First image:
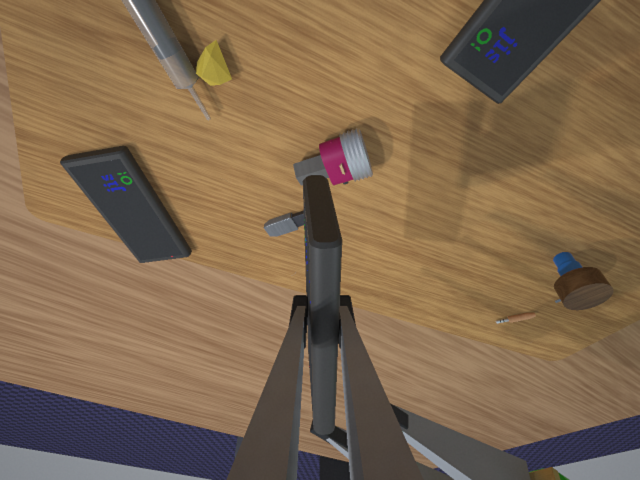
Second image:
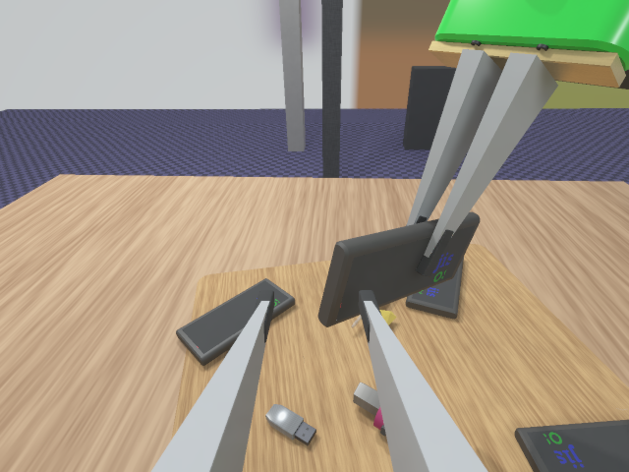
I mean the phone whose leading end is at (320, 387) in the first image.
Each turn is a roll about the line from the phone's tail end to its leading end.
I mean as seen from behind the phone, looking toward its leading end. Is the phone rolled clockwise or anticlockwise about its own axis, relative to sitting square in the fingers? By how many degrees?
5° anticlockwise
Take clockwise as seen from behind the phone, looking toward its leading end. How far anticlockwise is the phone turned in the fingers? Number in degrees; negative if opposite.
+5
